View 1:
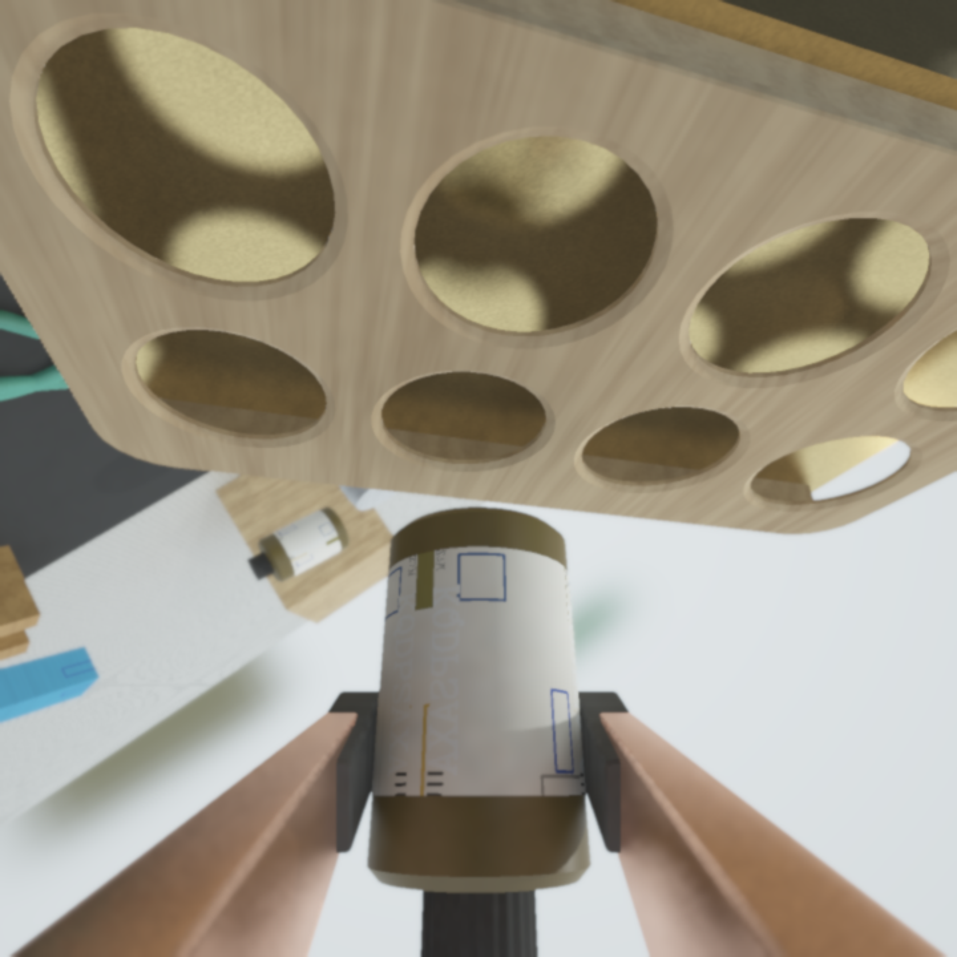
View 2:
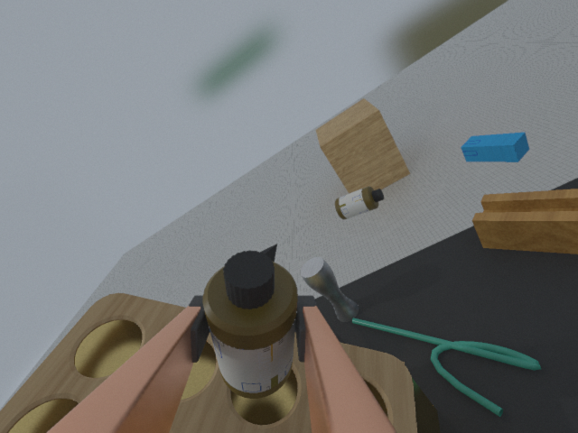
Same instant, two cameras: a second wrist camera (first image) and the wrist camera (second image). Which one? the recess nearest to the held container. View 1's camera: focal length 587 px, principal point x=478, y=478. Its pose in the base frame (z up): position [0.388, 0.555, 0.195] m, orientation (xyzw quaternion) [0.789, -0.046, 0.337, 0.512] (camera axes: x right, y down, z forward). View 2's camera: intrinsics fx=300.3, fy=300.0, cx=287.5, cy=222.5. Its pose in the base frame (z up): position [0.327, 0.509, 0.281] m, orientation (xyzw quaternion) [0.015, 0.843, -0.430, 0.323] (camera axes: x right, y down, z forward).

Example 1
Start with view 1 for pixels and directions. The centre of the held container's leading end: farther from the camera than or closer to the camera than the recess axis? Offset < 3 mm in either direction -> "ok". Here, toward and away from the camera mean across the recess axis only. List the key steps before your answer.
View 1: leading end at x=477, y=539, recess at x=463, y=428
View 2: leading end at x=256, y=361, recess at x=264, y=385
Let g be the gap along the axis, d the offset away from view 1's camera, and s the offset to the right in view 1
s ≈ 3.3 mm
In view 1 it looks 23.4 mm out along the axis: 0.84 g + 0.55 d - 0.01 s = 23.4
In view 2 it looks 11.2 mm out along the axis: 0.37 g + 0.92 d + 0.1 s = 11.2
Solving: g = 27.4 mm, d = 0.8 mm
Answer: ok
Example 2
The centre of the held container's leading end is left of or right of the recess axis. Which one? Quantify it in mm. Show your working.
Leading end at x=477, y=539, recess at x=463, y=428
Gap along the axis ≈ 27.5 mm
Pushed straight in, it lands at x=477, y=430
Its miss has a component of 14.3 px right
Scale that way ≈ 4.3 px/mm
Offset = 14.3 / 4.3 = 3.3 mm
Answer: 3.3 mm right
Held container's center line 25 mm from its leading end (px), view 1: x=478, y=661
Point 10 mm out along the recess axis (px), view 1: x=463, y=465
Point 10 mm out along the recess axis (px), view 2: x=263, y=377
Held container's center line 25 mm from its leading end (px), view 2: x=254, y=335
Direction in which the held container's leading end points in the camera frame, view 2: [-0.03, 0.77, 0.64]
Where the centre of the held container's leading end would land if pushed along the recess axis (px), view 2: x=258, y=384
